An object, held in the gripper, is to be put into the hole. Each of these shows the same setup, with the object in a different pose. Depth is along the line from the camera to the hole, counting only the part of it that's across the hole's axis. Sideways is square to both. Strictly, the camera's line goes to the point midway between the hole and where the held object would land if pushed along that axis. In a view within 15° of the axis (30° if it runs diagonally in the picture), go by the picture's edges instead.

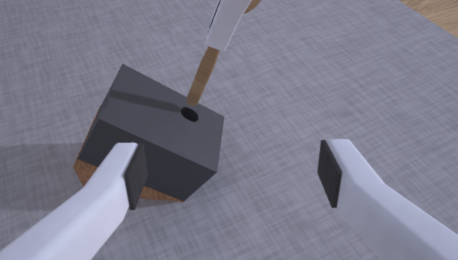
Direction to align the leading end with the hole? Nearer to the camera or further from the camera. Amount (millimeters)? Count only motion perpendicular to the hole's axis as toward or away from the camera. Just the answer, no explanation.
0.0 mm
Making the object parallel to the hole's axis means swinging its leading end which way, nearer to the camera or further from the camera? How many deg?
10° nearer

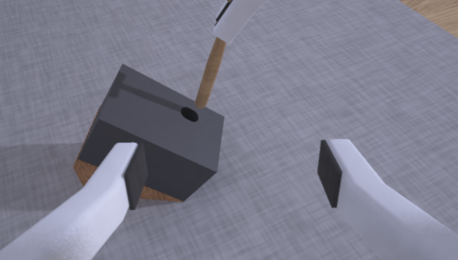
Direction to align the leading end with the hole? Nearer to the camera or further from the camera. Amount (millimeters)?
4.0 mm nearer

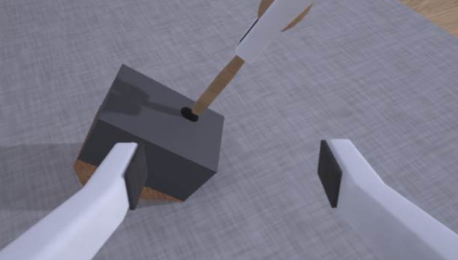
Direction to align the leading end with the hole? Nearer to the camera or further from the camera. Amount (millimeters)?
0.4 mm further
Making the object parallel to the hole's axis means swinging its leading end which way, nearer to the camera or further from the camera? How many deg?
0°

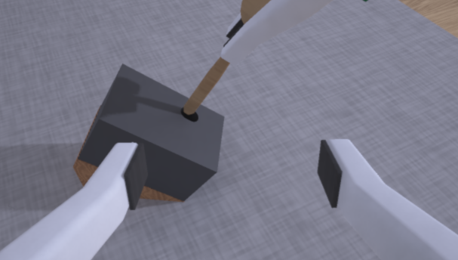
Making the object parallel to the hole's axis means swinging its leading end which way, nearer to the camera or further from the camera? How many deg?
2° nearer

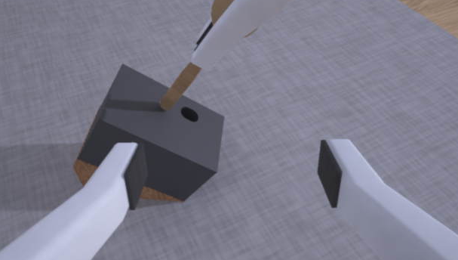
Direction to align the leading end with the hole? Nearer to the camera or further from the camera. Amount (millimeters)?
12.2 mm further
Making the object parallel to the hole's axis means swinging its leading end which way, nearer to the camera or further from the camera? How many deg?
10° nearer

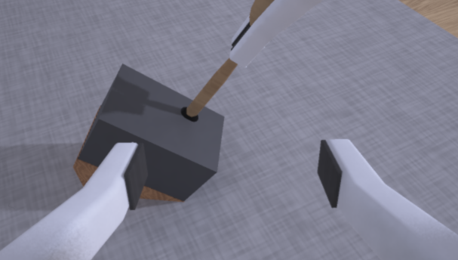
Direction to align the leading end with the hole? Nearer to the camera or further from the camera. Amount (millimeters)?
0.0 mm
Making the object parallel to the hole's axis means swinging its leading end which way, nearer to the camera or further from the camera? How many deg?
0°

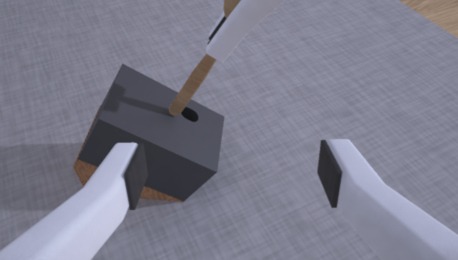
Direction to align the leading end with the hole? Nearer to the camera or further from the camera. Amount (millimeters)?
11.6 mm further

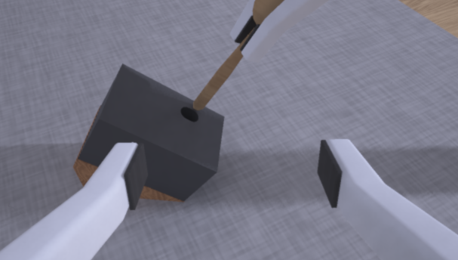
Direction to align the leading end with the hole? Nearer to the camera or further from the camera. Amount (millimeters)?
10.8 mm nearer
